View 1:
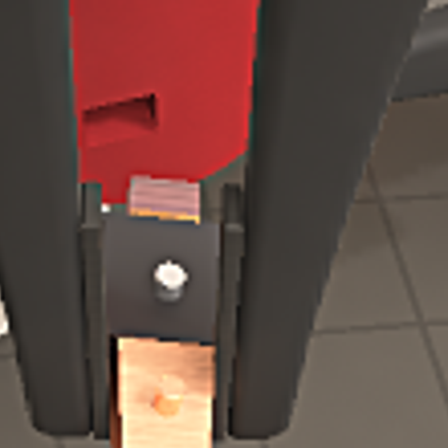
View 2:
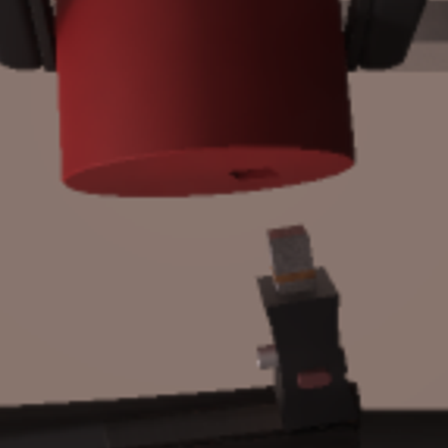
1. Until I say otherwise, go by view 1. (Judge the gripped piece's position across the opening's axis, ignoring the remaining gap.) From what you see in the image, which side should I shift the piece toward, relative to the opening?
The left
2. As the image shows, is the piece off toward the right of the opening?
Yes
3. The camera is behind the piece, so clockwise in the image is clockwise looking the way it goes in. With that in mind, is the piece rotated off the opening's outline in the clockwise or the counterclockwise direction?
It's rotated off in the clockwise direction.
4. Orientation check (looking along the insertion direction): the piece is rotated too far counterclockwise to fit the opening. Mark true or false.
False
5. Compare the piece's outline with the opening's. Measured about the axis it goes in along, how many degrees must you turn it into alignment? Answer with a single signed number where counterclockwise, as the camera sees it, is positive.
+11 degrees
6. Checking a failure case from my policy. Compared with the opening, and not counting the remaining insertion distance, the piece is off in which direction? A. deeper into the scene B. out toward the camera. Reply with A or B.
A
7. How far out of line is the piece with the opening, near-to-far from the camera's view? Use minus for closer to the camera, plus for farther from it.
+4.4 mm
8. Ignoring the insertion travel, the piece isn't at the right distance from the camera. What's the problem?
It's too far from the camera.
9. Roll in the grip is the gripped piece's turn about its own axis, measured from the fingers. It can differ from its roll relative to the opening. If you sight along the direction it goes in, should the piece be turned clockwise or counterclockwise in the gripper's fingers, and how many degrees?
Counterclockwise, 8 degrees
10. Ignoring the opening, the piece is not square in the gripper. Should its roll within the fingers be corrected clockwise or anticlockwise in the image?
Anticlockwise
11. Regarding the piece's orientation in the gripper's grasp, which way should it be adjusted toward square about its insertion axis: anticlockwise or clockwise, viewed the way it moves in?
Anticlockwise
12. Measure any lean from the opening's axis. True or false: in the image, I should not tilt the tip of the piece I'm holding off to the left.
False
